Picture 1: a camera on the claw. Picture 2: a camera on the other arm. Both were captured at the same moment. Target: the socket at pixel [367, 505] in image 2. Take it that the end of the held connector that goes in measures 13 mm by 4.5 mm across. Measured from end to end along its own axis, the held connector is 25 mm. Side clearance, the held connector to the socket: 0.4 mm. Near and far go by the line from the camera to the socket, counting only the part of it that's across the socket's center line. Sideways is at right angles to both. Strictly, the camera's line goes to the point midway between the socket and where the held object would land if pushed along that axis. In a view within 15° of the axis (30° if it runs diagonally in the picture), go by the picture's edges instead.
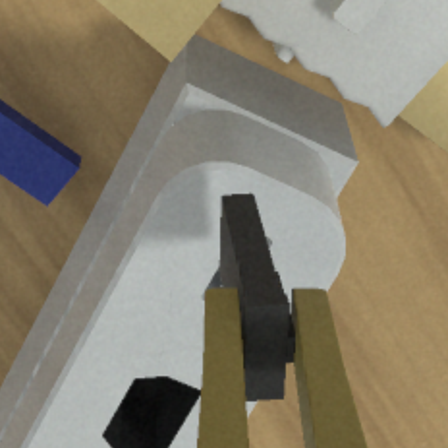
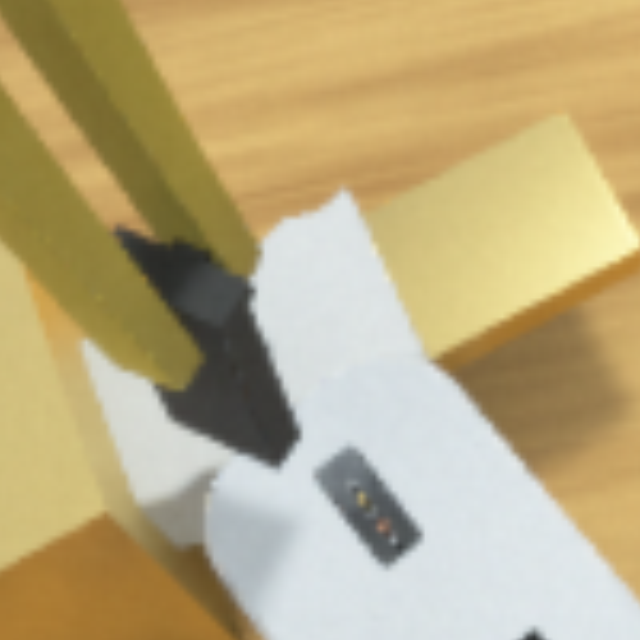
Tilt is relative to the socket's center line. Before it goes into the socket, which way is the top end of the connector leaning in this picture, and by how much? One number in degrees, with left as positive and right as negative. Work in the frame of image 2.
-8°
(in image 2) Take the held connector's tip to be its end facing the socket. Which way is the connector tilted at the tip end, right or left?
Left
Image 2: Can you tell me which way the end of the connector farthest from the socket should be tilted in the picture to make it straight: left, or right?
Left
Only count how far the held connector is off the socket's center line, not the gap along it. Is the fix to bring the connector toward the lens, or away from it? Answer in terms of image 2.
Toward the lens, 10.0 mm.
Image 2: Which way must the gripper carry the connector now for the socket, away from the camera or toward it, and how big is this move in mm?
Toward the camera, 10.0 mm.
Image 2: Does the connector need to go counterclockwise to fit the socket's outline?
No
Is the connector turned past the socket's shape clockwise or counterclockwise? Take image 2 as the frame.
counterclockwise
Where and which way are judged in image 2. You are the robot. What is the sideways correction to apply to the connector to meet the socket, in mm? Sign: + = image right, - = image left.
+5.3 mm
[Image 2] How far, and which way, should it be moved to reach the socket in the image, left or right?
5.3 mm right
